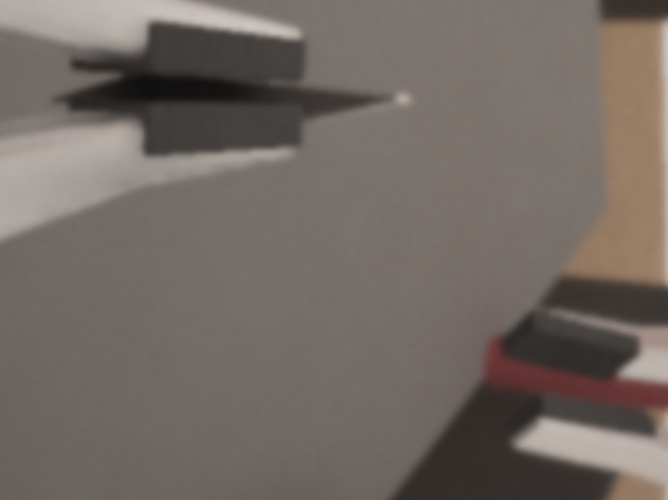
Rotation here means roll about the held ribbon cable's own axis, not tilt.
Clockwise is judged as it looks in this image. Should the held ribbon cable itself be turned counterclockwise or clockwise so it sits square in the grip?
clockwise
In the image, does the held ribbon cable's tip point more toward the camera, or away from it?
away
